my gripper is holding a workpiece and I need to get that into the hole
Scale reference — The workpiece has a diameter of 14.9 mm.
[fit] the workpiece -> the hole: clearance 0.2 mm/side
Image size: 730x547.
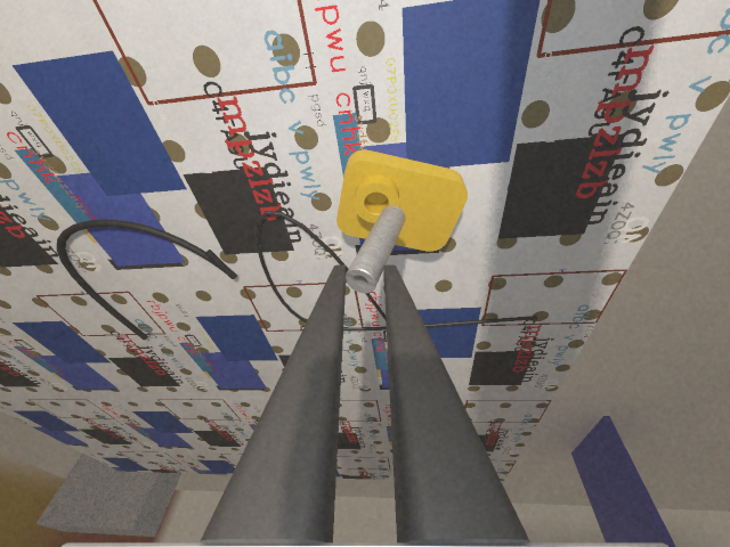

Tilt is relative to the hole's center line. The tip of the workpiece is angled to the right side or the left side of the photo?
It is angled to the right side.

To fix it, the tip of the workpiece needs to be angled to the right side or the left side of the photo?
It needs to be angled to the left side.

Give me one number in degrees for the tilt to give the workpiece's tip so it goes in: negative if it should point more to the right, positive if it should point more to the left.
+15°

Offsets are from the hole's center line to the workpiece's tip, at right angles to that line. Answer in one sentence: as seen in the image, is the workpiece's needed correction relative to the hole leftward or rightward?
Its needed correction is leftward.

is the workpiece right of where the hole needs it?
yes

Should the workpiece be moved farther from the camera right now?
Yes

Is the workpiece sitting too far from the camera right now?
No
